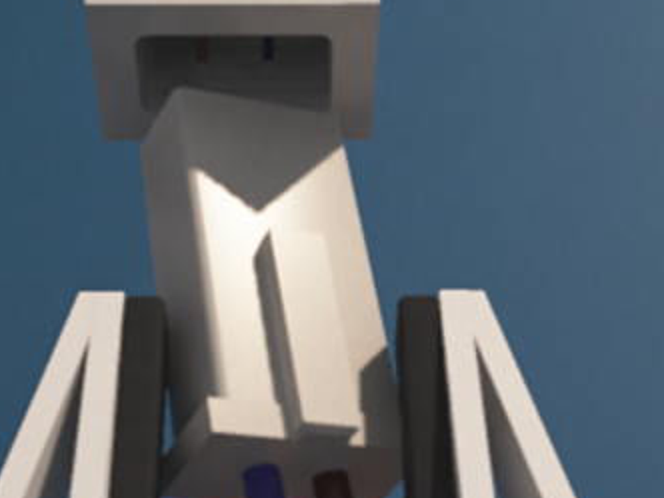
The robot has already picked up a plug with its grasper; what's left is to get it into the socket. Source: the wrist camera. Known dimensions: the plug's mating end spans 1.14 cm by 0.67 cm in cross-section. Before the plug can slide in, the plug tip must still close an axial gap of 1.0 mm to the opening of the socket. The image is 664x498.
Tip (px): (238, 131)
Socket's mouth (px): (234, 75)
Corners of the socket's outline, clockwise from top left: (133, 35), (333, 34), (330, 113), (141, 114)
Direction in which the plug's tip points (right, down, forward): [-0.15, -0.75, 0.64]
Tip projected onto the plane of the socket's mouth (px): (238, 119)
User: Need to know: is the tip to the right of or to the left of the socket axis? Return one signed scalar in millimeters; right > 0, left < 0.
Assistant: +0.3
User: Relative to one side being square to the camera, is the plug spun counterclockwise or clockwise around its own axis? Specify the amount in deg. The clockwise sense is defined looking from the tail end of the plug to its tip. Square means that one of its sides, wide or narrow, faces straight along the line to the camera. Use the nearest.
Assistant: Clockwise, 30°
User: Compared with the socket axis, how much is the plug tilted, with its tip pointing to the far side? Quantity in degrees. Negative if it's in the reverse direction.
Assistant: 0
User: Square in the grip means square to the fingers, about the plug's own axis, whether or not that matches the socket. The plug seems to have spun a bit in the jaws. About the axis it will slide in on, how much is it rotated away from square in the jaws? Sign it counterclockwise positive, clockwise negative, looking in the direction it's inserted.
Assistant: -25°
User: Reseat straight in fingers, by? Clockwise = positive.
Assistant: -25°
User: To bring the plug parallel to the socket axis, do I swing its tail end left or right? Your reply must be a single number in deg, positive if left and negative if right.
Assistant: +8
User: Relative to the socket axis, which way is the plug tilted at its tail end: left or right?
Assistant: Right
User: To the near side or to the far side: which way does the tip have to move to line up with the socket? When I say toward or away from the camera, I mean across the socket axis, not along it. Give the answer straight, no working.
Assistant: Near side
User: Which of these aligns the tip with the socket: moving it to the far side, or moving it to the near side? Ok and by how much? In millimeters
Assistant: Near side, 4.2 mm
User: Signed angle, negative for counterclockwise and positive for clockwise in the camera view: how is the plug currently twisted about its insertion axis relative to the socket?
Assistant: 25°
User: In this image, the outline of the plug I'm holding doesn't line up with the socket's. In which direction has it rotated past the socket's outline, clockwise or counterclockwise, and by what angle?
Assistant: Clockwise, 25°.
